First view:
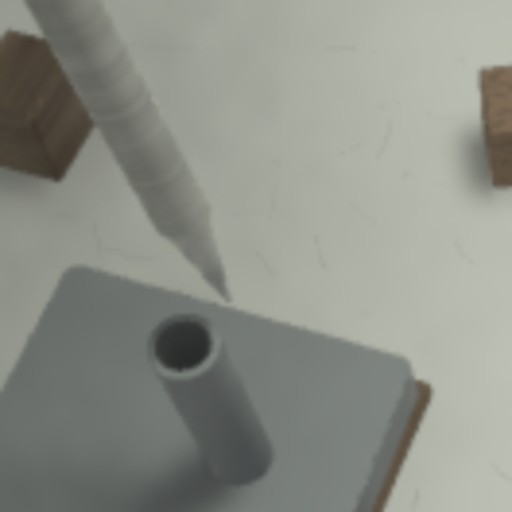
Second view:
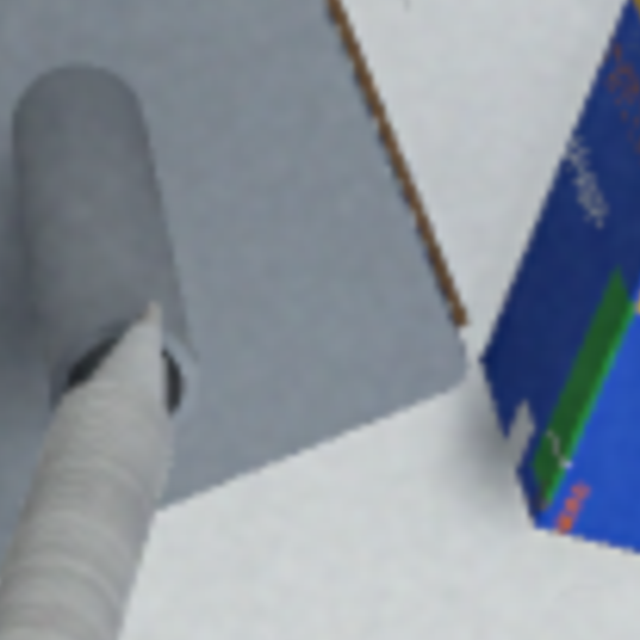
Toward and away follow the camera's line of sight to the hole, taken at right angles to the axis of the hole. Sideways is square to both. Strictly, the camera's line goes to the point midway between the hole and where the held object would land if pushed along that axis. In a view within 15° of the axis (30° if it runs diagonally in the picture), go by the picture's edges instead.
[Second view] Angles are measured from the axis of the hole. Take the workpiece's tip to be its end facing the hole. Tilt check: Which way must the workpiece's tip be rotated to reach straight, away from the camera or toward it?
The tip must be rotated 5° toward the camera.
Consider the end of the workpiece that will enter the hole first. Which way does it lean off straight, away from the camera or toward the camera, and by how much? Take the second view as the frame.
Away from the camera, 5°
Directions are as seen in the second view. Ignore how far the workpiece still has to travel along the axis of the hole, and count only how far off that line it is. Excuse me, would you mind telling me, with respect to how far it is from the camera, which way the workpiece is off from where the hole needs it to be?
Too near the camera
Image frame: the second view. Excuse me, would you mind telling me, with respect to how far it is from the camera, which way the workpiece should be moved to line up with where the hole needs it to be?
Farther from the camera
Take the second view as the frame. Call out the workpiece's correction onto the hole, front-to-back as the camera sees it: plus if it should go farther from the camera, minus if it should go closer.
+10 mm
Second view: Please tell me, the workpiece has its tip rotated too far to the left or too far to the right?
Too far to the right.
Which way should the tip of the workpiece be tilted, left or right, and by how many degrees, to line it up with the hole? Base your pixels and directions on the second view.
Left, 14 degrees
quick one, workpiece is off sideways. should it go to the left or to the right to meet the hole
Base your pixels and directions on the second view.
to the left
